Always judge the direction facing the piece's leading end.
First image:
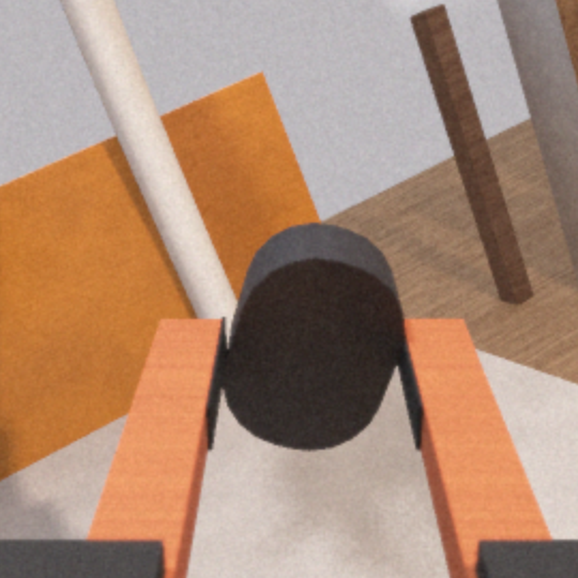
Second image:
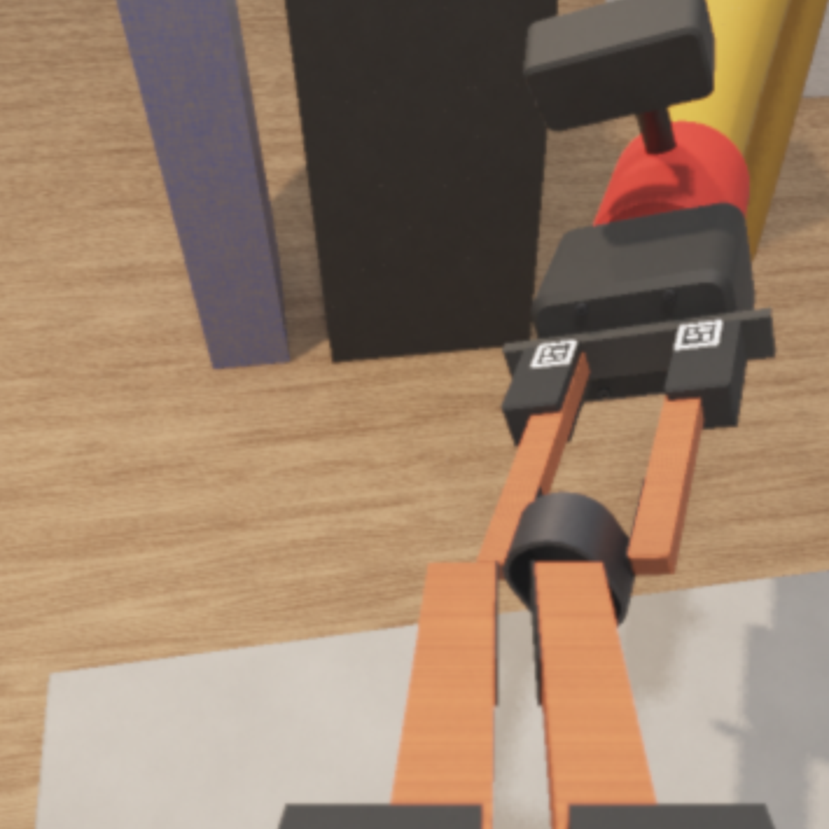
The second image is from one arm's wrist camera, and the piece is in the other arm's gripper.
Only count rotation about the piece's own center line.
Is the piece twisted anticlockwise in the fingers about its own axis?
yes
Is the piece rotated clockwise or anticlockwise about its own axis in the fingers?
anticlockwise
